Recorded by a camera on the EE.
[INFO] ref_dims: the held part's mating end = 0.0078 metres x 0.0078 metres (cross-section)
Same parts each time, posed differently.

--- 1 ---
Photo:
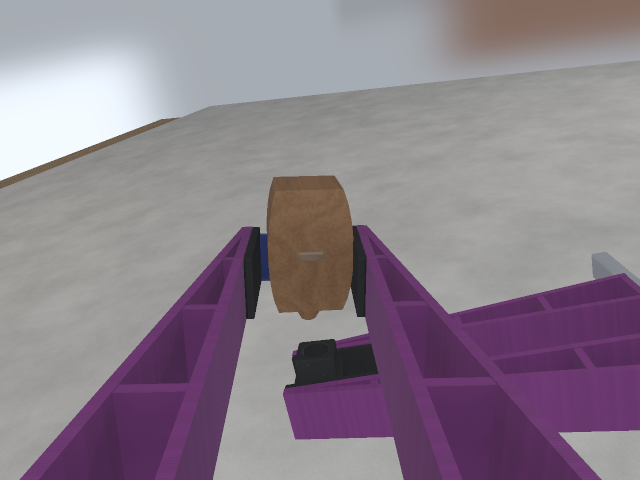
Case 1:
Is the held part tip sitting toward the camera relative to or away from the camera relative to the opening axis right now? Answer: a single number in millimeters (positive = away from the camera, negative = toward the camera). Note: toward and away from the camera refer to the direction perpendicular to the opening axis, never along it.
-1.4
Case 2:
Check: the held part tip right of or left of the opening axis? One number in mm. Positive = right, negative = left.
-0.3
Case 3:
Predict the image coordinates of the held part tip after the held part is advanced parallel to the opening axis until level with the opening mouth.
[314, 351]
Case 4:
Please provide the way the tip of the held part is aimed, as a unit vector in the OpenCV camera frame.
[0.00, 0.95, 0.31]

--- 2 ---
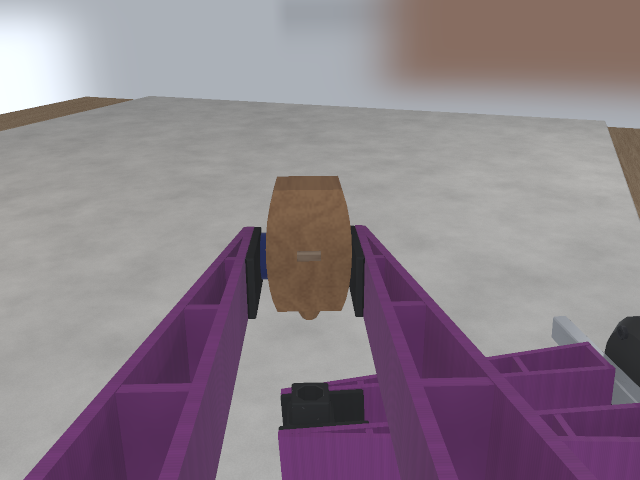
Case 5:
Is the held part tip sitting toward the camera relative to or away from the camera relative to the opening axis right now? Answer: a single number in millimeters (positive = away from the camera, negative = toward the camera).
0.0
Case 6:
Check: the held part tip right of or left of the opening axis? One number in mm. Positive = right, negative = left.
0.0
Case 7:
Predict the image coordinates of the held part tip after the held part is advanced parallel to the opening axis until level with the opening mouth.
[310, 392]
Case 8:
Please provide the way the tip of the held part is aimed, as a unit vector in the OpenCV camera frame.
[0.00, 0.95, 0.31]

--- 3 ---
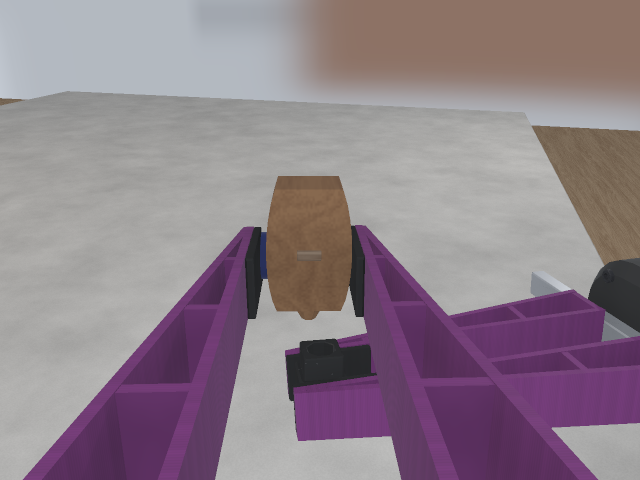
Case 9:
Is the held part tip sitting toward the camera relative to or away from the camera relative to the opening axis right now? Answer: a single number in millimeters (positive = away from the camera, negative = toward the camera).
+1.0
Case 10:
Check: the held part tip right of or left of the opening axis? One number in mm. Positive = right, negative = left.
-3.8
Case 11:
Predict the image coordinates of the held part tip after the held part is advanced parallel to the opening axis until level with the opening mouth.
[308, 346]
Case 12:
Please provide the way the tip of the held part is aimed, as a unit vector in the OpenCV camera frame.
[-0.01, 0.95, 0.30]

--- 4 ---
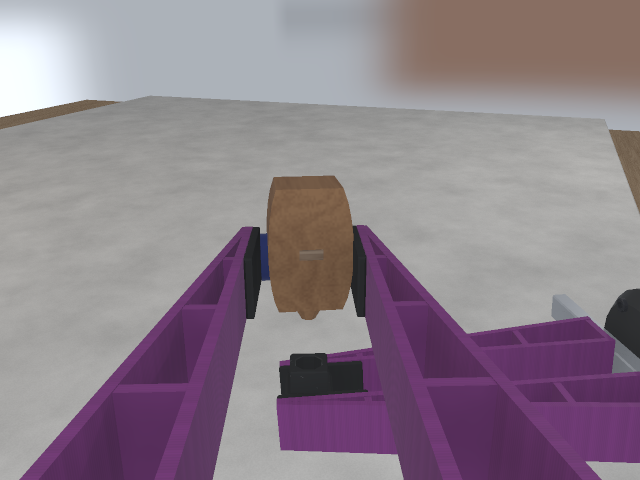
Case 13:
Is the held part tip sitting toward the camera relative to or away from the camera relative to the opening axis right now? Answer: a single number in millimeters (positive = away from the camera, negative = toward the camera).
-2.7
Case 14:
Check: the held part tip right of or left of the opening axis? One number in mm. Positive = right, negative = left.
0.0
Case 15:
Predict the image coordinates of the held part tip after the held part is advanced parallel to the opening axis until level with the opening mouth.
[308, 366]
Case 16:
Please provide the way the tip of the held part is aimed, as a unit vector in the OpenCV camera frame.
[0.00, 0.96, 0.29]

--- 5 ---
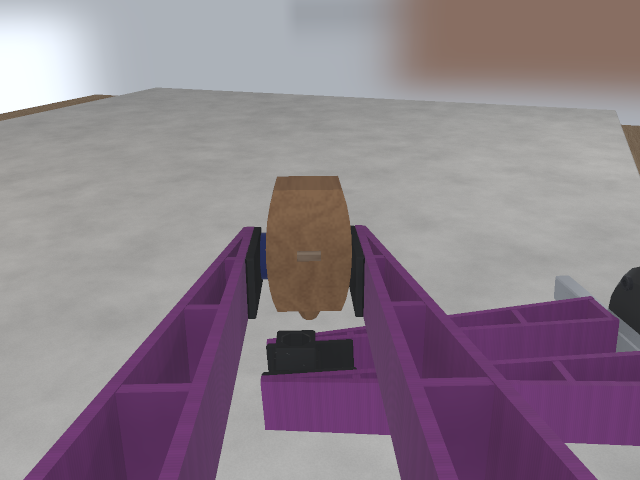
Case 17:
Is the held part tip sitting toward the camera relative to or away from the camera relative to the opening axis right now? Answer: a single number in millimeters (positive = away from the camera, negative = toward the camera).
+1.9
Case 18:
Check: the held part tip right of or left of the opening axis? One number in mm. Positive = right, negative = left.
+4.1
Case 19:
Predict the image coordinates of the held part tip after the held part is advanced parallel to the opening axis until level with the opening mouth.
[309, 335]
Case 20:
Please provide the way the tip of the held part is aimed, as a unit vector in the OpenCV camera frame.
[0.00, 0.95, 0.31]
